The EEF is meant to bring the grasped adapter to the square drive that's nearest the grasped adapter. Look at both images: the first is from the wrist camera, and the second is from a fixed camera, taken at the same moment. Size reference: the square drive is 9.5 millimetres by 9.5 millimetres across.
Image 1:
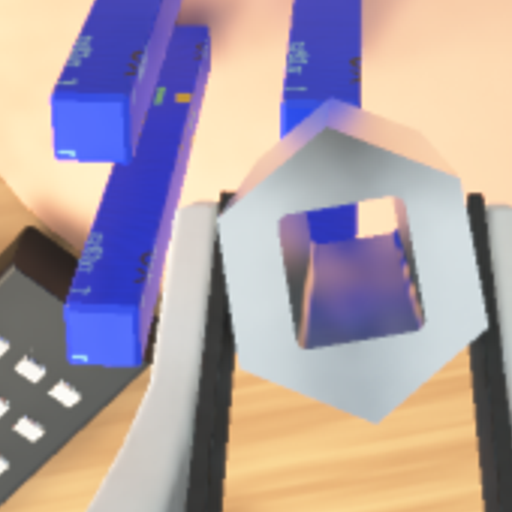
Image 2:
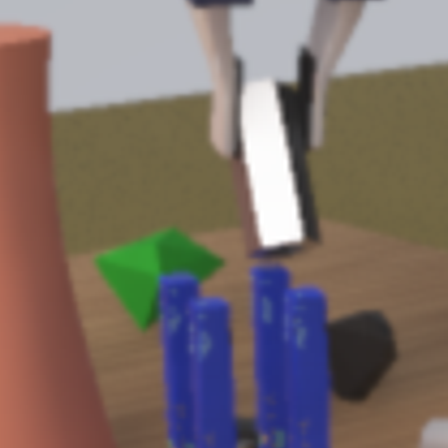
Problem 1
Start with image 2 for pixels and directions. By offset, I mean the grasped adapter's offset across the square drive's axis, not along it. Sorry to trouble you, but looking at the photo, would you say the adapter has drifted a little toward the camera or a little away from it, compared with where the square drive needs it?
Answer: toward

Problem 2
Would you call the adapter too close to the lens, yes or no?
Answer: Yes

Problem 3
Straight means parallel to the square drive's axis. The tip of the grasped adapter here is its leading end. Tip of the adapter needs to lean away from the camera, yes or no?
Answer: Yes

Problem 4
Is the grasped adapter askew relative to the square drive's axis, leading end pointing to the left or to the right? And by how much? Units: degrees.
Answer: Right, 8°

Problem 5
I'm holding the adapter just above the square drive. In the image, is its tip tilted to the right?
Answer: Yes

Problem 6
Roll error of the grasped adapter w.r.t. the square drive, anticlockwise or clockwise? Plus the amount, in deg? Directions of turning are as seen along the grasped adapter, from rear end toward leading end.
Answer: Anticlockwise, 11°

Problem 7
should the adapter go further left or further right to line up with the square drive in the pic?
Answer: further left

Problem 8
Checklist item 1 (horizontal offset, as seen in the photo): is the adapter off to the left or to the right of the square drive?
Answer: Right
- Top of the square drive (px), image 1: [320, 139]
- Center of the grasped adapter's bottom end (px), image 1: [347, 193]
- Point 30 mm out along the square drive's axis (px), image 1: [310, 318]
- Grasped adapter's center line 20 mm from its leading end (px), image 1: [348, 219]
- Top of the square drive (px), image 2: [270, 267]
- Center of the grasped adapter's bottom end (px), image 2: [284, 250]
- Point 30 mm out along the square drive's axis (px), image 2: [266, 163]
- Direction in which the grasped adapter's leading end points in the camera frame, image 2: [0.18, 0.98, -0.11]
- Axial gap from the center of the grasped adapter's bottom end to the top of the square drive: 5 mm
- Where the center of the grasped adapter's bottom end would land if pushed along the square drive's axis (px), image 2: [285, 269]
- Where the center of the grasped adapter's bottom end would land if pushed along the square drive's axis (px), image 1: [348, 166]

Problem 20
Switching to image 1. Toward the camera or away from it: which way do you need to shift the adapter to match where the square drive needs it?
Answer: Toward

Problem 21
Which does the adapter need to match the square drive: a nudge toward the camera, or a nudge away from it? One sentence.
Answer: It needs a nudge toward the camera.
